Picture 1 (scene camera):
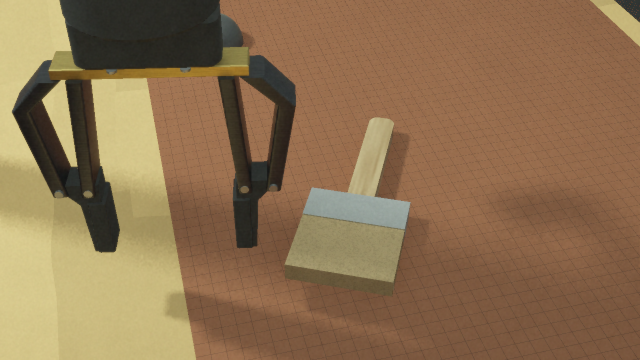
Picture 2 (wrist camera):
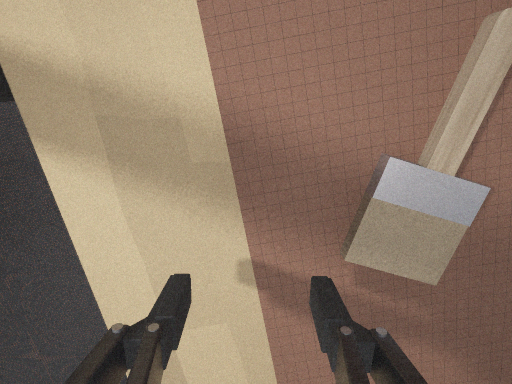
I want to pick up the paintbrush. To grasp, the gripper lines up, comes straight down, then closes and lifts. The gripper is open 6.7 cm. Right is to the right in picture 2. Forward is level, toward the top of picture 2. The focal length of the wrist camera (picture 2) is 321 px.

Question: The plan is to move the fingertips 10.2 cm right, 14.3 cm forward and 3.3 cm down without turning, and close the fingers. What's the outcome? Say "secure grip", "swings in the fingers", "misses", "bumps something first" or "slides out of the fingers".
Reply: bumps something first

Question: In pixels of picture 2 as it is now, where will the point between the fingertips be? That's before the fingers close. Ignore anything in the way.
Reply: (443, 18)

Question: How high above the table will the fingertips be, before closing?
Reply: 0.7 cm

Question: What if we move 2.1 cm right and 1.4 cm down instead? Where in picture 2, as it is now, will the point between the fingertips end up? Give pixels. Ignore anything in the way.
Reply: (286, 275)

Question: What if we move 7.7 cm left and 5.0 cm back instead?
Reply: (125, 359)
